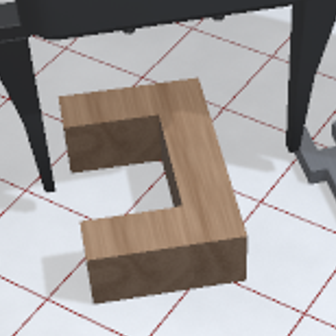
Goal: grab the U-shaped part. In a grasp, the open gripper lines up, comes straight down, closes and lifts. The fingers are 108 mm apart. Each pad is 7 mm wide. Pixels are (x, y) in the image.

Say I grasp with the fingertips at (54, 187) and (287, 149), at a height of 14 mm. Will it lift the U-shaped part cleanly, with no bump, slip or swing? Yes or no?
Yes
